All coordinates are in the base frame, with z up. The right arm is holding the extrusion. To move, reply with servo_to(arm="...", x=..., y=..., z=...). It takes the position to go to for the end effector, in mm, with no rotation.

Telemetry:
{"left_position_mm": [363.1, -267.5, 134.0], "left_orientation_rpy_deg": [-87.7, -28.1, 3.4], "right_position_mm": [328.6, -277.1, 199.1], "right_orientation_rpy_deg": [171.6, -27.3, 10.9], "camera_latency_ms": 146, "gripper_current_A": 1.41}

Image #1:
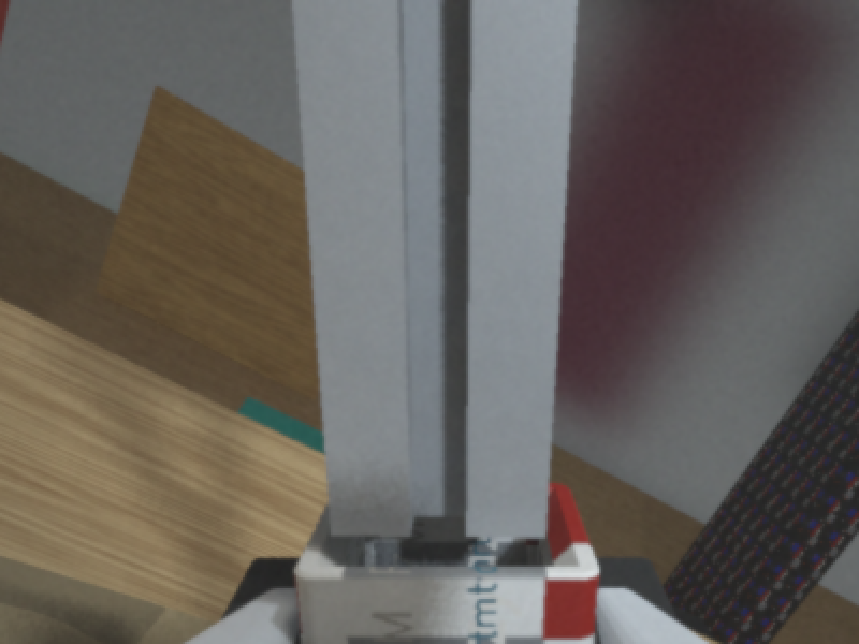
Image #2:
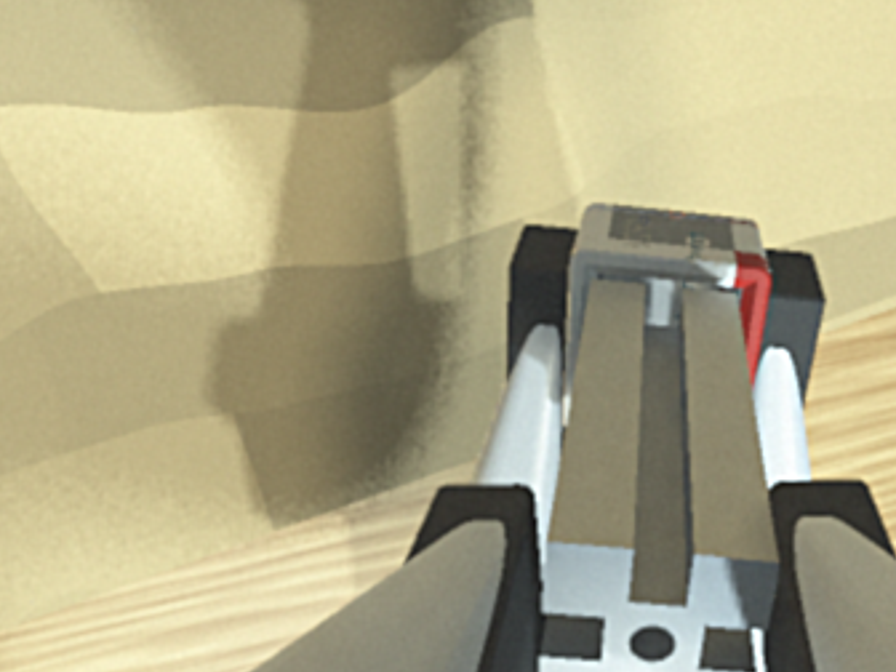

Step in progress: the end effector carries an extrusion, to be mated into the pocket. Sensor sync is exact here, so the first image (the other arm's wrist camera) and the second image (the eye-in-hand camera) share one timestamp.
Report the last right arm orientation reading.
[171.6, -27.3, 10.9]
